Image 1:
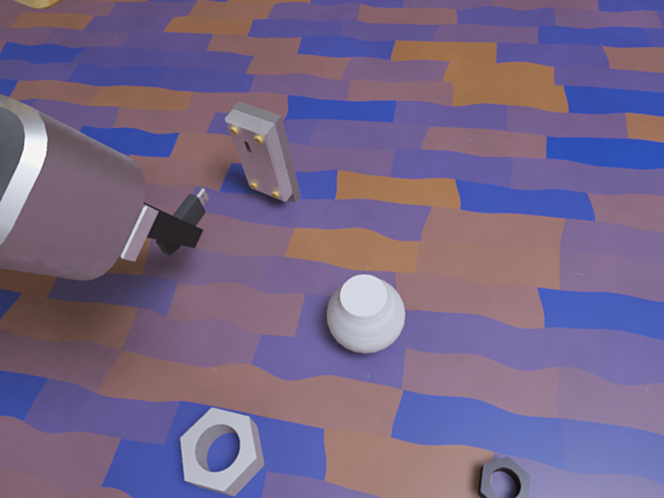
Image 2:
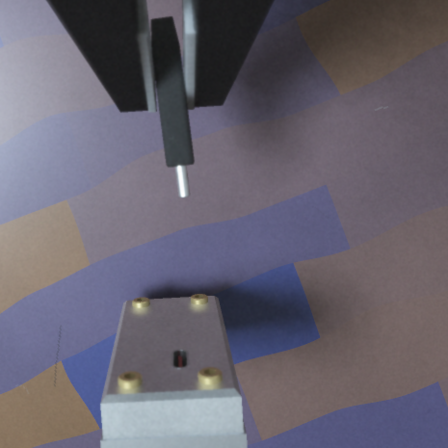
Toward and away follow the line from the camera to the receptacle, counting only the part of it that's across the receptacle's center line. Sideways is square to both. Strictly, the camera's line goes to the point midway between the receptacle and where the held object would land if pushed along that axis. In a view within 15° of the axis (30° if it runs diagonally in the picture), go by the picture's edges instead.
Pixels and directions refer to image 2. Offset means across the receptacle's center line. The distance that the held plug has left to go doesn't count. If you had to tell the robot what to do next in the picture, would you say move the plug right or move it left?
I'd say move it left.
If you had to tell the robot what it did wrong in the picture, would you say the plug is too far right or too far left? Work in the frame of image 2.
I'd say it's too far right.
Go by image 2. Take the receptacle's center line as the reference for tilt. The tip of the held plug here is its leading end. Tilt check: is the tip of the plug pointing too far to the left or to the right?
right
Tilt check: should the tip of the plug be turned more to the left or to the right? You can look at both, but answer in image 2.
left
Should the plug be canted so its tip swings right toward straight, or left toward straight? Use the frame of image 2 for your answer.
Left
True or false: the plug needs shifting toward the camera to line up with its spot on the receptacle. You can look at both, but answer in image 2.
True
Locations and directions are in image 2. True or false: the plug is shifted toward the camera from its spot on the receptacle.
False
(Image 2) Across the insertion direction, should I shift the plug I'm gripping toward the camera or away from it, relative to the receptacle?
I should shift it toward the camera.
